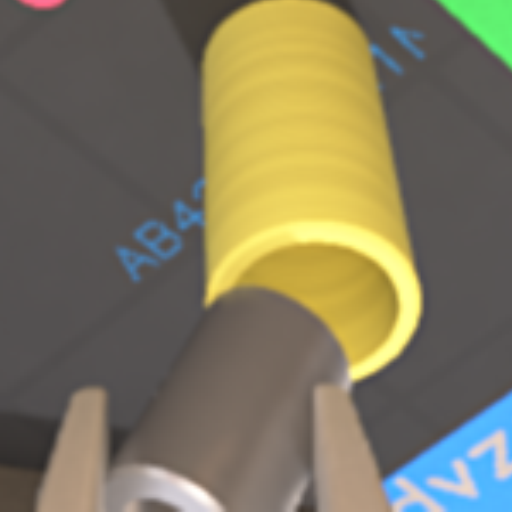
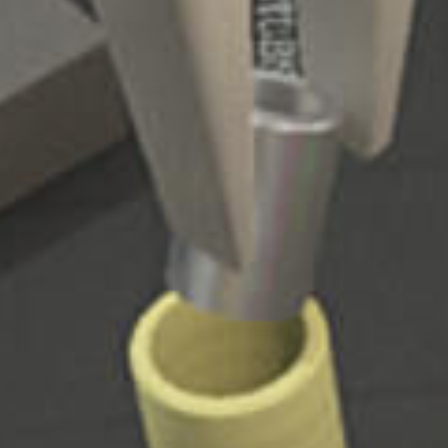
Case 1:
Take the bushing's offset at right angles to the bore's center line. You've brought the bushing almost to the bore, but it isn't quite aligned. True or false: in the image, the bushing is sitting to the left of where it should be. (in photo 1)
True
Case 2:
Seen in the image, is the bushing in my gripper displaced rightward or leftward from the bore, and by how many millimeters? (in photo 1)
Leftward, 3 mm
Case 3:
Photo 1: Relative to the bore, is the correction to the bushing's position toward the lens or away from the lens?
Toward the lens
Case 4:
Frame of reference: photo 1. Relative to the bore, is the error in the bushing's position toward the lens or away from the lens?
Away from the lens
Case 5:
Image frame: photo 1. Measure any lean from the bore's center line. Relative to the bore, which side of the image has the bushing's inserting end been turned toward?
Right
